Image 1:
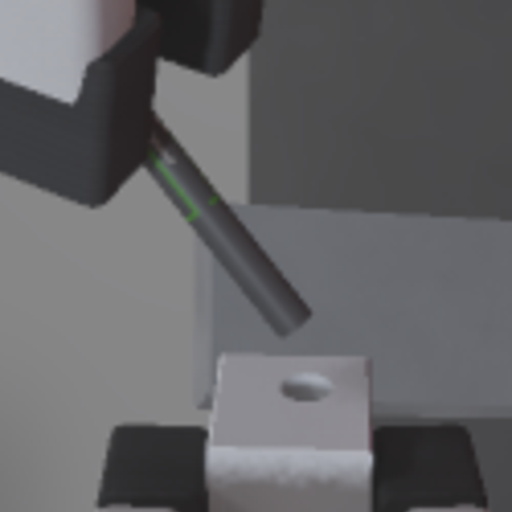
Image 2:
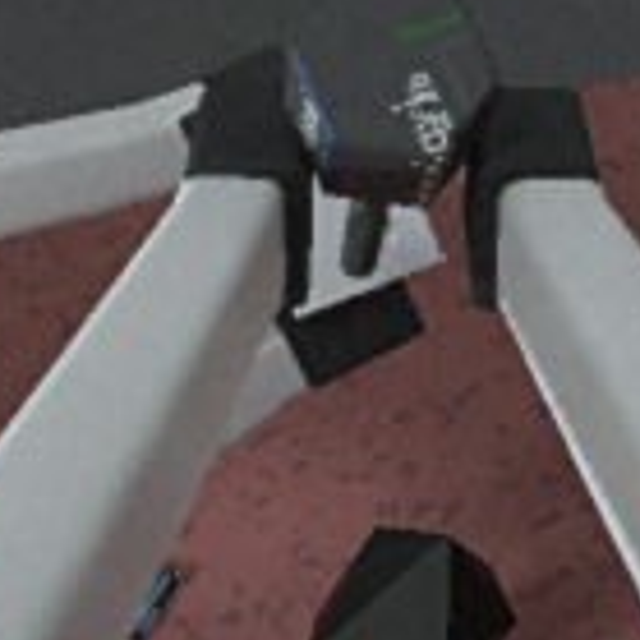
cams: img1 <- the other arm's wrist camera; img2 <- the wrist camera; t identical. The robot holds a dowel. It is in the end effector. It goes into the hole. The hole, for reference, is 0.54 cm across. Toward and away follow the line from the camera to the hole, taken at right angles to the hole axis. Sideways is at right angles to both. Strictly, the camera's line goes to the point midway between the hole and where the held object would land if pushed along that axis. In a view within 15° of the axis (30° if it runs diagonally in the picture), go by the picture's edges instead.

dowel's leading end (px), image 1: (295, 325)
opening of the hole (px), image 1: (306, 387)
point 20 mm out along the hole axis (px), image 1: (308, 212)
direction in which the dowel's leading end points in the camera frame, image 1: [0.61, 0.79, 0.03]
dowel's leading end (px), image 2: (358, 261)
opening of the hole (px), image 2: (372, 233)
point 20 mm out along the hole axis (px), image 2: (401, 297)
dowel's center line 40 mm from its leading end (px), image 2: (387, 111)
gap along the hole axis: 8.9 mm
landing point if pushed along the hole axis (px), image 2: (347, 234)
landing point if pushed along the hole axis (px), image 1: (295, 401)
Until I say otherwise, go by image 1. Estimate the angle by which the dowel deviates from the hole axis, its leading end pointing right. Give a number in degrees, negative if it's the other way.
38
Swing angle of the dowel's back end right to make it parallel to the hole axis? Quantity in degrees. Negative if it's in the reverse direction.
38
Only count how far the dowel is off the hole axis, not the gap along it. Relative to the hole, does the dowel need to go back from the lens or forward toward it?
Back from the lens, 2.6 mm.
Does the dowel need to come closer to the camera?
No.
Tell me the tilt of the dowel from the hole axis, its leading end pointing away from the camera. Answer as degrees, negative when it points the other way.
-15
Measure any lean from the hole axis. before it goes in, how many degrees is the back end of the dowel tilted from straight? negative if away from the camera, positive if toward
-15°
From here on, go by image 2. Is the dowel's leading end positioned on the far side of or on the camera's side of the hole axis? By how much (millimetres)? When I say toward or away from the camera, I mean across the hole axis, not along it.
camera's side, 1.1 mm
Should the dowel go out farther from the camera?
Yes
